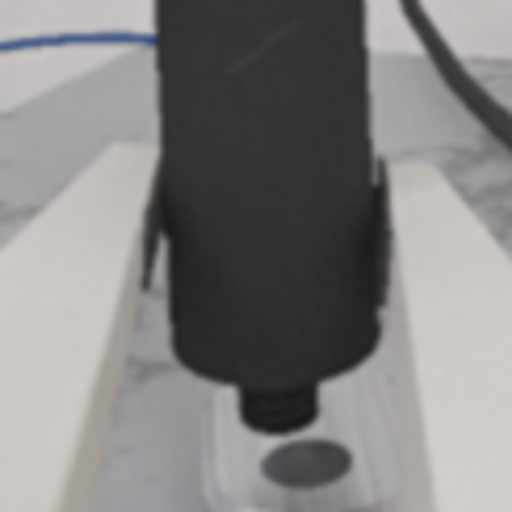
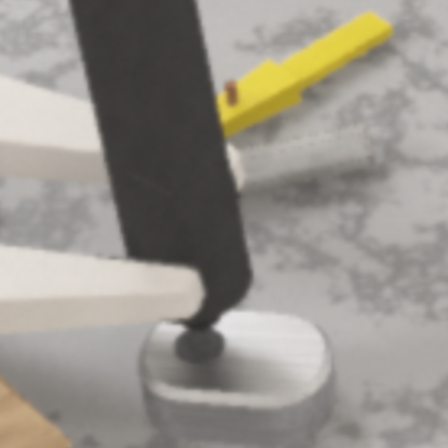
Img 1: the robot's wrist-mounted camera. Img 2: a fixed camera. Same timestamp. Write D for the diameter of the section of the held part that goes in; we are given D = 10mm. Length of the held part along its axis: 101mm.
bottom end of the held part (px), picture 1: [279, 415]
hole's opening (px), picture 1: [306, 463]
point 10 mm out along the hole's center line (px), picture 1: [300, 384]
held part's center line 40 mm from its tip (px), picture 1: [264, 91]
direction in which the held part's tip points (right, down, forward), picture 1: [0.04, 0.98, 0.19]
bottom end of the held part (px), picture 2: [200, 315]
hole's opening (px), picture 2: [199, 344]
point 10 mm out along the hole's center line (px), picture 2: [194, 311]
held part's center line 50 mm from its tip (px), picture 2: [162, 138]
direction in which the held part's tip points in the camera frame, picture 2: [0.09, 0.70, 0.71]
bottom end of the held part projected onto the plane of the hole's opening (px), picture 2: [203, 335]
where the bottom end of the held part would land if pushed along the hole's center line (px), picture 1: [283, 463]

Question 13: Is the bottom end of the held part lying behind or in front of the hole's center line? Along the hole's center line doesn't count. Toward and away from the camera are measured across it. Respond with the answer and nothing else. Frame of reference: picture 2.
behind

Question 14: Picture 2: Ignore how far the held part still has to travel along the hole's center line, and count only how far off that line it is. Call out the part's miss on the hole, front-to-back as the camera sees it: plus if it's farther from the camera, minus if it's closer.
+2.5 mm

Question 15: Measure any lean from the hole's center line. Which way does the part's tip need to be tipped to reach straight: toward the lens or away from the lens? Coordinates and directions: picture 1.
Toward the lens, by 2°.

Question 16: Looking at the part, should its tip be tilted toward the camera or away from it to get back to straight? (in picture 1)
toward

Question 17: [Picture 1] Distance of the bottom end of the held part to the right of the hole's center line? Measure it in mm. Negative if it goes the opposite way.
-2.8
